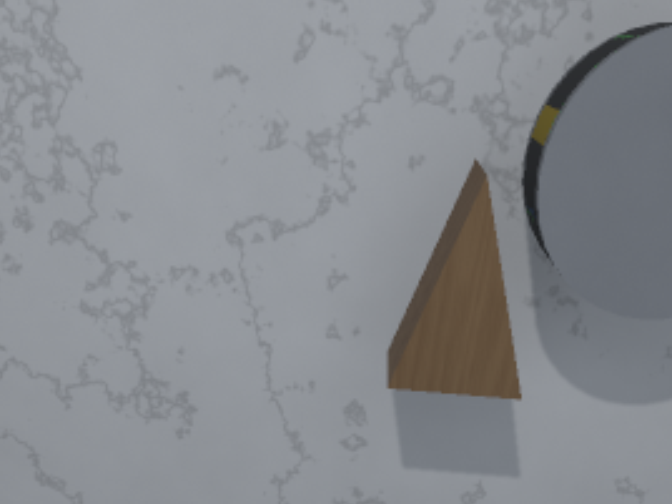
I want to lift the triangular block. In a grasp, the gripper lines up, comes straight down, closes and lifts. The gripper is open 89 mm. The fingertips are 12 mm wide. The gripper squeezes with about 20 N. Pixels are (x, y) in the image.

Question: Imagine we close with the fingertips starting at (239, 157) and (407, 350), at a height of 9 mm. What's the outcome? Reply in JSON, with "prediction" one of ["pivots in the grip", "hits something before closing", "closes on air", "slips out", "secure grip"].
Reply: {"prediction": "hits something before closing"}
